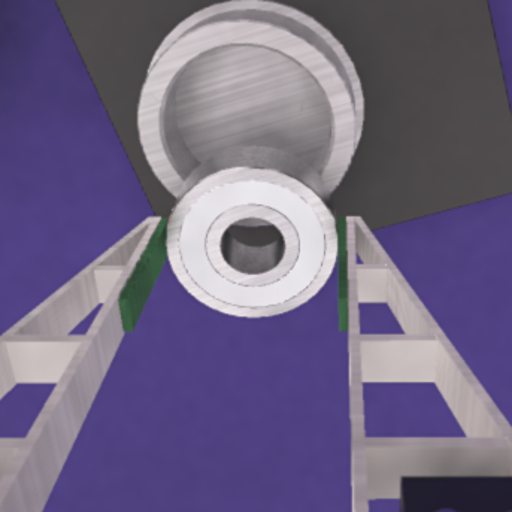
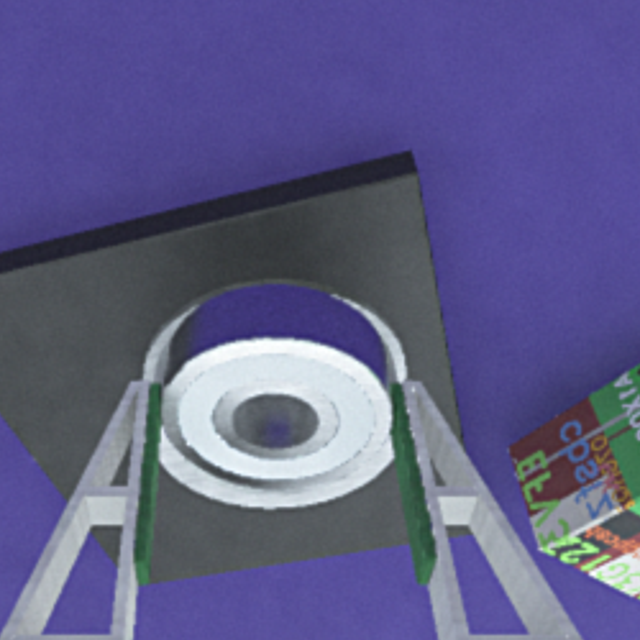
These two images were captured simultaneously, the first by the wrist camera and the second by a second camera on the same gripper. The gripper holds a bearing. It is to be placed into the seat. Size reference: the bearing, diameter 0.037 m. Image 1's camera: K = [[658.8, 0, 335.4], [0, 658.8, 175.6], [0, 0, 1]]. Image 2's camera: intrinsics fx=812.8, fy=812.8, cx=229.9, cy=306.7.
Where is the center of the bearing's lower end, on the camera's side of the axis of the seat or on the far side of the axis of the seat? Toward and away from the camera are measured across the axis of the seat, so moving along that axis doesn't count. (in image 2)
Camera's side
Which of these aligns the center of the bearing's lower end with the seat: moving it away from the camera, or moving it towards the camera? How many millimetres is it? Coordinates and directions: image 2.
21.4 mm away
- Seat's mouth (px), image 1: (247, 130)
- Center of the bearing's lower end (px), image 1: (256, 220)
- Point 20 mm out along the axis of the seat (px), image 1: (234, 165)
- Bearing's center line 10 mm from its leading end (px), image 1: (253, 241)
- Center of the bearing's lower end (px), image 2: (276, 366)
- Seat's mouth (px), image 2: (276, 436)
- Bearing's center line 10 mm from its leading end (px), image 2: (275, 411)
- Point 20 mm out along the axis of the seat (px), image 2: (281, 529)
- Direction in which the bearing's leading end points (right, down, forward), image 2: [0.06, -0.68, 0.73]
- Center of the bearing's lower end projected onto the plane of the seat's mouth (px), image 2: (275, 358)
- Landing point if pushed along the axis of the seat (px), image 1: (256, 216)
